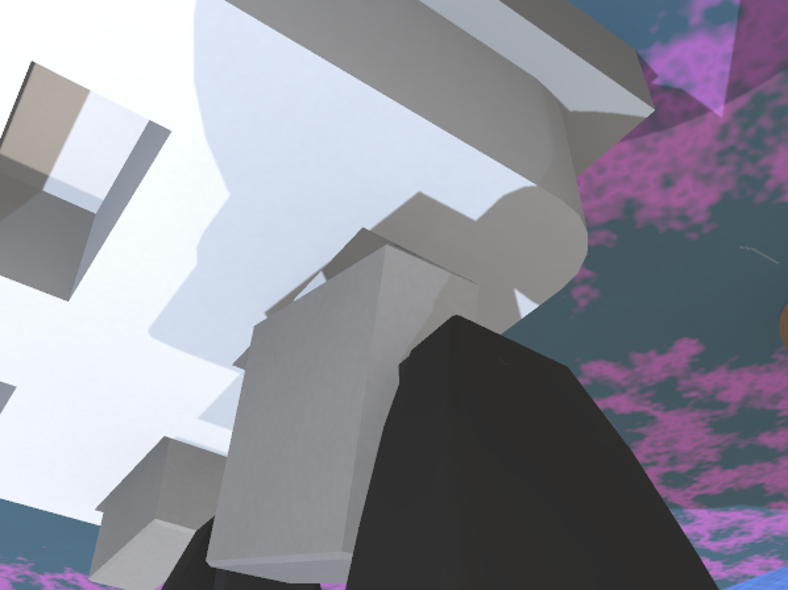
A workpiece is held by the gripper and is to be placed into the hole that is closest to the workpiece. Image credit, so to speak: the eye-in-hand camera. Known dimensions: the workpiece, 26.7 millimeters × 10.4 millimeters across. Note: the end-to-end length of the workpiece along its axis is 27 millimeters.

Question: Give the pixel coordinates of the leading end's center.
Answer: (355, 303)
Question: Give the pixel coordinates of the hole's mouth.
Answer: (337, 323)
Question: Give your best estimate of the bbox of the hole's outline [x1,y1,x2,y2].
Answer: [231, 227, 460, 398]
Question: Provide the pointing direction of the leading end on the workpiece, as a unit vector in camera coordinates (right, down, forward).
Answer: [0.15, -0.92, 0.37]
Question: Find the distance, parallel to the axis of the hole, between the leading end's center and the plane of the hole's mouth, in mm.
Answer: 6 mm
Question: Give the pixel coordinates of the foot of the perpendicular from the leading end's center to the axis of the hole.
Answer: (336, 364)
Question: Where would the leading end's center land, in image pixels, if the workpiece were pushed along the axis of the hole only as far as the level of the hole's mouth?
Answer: (356, 261)
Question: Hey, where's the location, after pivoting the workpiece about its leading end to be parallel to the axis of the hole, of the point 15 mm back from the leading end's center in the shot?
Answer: (352, 427)
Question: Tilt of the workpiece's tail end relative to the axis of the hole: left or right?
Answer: left
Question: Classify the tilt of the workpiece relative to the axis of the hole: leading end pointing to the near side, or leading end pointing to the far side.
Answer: near side
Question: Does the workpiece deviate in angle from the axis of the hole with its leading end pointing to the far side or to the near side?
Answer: near side
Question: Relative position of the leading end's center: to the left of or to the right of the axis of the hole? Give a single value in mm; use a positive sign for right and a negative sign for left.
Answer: 2
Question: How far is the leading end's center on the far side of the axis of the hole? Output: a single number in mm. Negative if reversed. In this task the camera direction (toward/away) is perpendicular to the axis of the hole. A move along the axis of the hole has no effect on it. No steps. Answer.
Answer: -11
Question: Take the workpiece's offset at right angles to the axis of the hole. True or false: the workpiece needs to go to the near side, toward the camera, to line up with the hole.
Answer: False
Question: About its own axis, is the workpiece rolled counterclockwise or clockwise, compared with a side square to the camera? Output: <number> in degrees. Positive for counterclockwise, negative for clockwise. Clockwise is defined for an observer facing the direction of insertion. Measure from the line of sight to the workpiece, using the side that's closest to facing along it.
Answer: -29
